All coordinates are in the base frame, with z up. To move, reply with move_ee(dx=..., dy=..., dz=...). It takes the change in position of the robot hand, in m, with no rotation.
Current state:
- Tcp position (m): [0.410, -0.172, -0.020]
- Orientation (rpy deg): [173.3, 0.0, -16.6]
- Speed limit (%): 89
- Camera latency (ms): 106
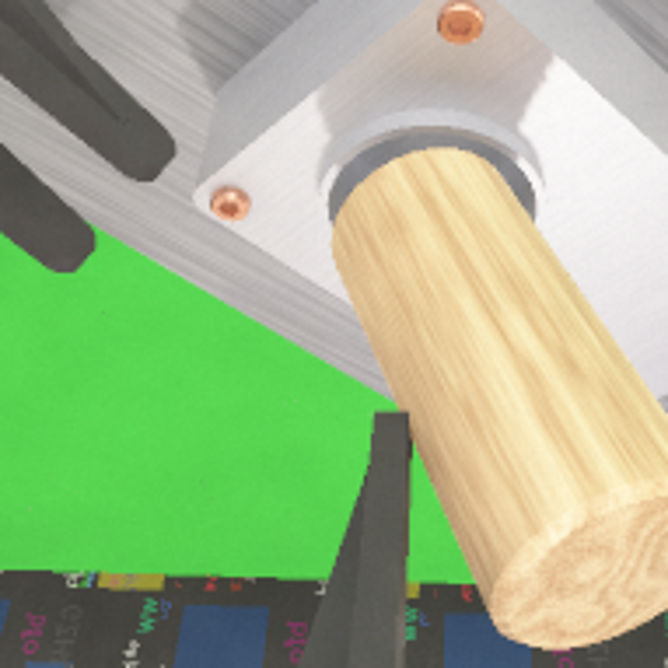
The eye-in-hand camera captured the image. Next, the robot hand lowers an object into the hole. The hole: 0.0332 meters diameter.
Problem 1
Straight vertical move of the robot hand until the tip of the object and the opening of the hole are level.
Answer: move_ee(dx=0.000, dy=0.000, dz=-0.008)
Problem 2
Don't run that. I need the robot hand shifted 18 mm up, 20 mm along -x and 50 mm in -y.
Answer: move_ee(dx=-0.020, dy=-0.050, dz=0.018)
